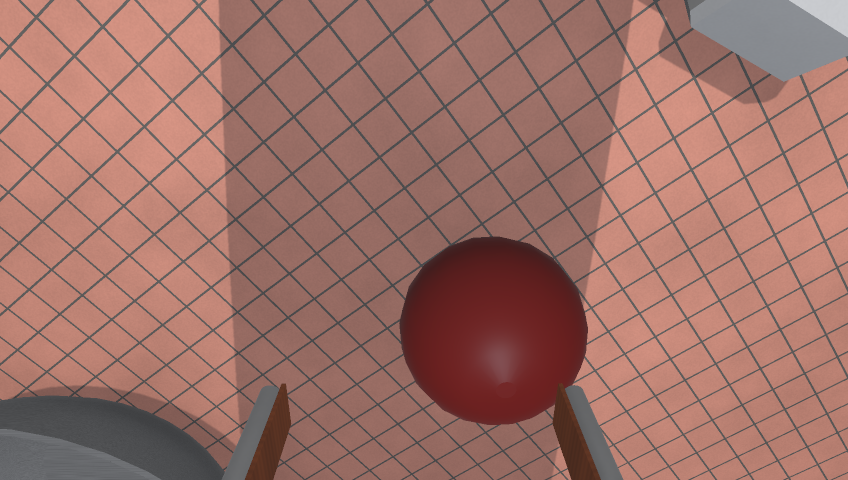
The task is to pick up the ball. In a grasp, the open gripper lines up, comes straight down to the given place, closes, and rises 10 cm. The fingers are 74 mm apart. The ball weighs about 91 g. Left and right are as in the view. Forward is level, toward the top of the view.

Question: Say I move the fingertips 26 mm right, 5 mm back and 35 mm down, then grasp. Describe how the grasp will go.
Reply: It's held firmly, and lifts cleanly.
